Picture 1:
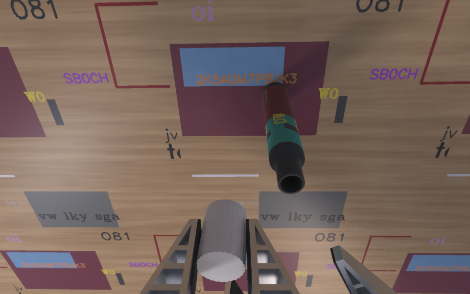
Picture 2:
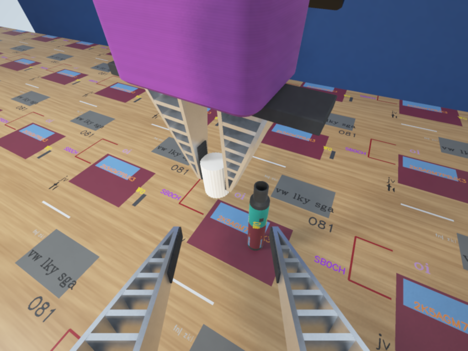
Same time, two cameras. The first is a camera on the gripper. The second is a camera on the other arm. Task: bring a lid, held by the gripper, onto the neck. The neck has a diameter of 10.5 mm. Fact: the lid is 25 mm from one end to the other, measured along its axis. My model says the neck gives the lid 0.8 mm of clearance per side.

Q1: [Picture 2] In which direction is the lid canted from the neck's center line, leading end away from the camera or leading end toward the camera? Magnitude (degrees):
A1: 1 deg toward

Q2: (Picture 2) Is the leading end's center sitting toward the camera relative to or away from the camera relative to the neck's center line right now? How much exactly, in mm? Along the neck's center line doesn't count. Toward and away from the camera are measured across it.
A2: 3.1 mm toward

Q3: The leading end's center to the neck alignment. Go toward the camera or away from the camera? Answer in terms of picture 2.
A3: away

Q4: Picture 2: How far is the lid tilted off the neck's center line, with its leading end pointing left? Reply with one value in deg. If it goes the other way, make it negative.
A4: -1

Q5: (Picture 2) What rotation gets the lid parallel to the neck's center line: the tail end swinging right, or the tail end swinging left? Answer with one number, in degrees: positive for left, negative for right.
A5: -1

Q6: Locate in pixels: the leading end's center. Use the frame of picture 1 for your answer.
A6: [226, 214]

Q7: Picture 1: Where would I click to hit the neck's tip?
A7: [291, 184]

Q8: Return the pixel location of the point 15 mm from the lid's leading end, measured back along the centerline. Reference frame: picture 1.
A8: [223, 243]

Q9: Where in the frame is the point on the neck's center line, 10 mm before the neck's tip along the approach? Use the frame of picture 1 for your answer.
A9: [294, 202]

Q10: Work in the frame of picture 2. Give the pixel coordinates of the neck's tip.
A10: [261, 186]

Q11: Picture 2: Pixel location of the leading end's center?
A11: [217, 188]

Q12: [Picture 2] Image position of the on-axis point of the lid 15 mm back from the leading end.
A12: [215, 173]

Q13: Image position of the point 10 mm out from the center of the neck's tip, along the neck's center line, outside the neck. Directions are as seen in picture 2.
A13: [262, 176]

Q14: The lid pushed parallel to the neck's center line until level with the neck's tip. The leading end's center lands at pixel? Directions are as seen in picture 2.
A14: [217, 188]

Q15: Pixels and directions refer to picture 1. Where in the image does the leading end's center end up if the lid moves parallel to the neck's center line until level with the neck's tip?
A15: [226, 213]

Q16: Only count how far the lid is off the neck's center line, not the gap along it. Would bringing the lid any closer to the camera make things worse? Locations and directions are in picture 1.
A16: No
